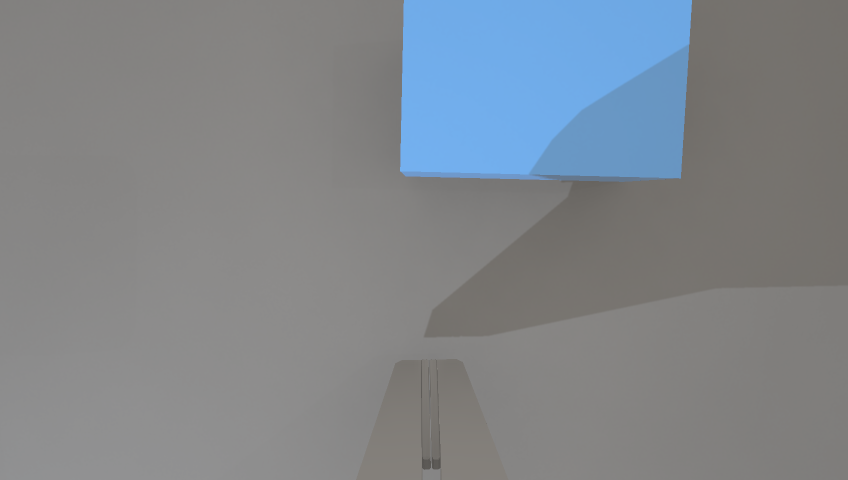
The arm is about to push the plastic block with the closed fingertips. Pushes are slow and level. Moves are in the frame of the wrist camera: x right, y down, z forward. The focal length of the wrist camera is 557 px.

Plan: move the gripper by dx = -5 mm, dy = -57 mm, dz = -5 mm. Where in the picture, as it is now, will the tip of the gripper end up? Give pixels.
(407, 128)

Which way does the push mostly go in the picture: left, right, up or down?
up

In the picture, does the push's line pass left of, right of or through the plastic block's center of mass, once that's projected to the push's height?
Left of it

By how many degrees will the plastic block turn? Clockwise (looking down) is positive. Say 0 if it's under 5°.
18
